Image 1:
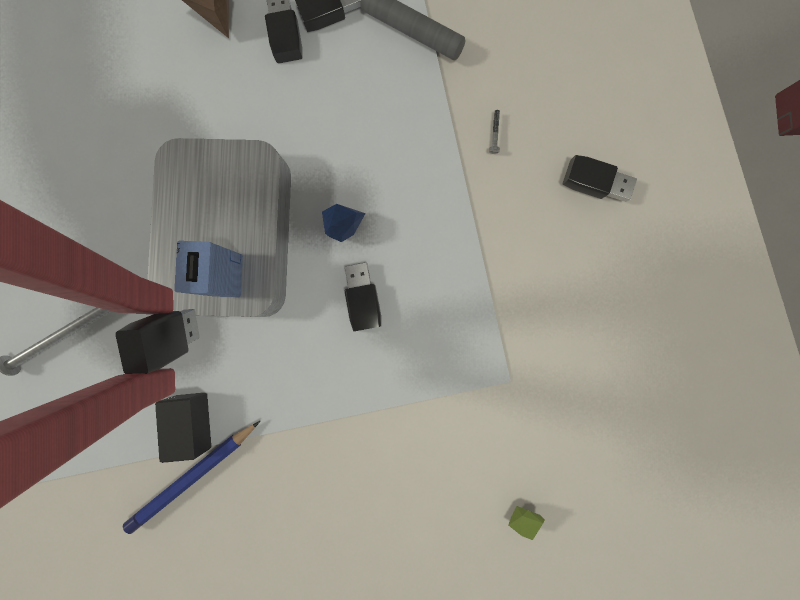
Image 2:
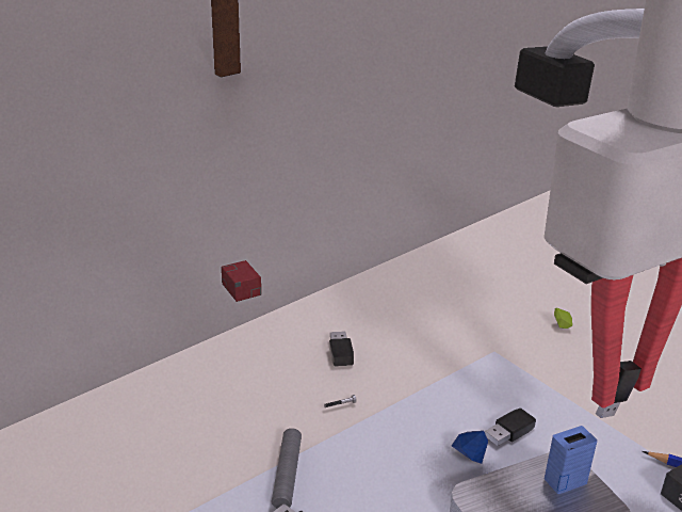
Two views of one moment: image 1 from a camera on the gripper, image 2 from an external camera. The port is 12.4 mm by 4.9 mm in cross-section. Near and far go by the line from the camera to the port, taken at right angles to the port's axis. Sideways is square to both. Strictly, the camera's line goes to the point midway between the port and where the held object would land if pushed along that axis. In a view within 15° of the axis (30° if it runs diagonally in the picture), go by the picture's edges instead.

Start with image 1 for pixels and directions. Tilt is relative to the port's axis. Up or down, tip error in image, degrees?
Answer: Up 15°
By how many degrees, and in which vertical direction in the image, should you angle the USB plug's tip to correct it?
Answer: 15° down
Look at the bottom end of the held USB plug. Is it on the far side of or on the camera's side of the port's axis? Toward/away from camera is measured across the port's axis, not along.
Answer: camera's side
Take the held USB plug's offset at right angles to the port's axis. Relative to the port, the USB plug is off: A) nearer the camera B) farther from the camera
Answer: A
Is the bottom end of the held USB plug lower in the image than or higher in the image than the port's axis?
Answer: lower
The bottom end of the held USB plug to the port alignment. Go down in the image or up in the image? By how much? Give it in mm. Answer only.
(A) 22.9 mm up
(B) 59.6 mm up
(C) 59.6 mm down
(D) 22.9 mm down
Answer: A
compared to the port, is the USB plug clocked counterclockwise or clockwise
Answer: counterclockwise
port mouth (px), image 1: (192, 266)
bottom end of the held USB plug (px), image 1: (192, 323)
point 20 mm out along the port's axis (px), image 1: (163, 259)
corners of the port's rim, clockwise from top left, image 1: (187, 251), (199, 252), (197, 281), (185, 281)
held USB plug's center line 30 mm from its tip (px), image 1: (141, 348)
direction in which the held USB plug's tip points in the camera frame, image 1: [0.05, -0.21, 0.98]
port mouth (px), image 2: (575, 437)
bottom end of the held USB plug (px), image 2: (604, 414)
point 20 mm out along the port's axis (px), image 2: (581, 410)
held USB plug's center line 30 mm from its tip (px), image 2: (625, 372)
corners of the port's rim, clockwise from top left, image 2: (563, 438), (581, 432), (586, 437), (568, 443)
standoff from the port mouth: 5.6 mm
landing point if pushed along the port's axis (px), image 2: (602, 422)
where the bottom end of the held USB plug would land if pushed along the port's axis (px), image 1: (199, 323)
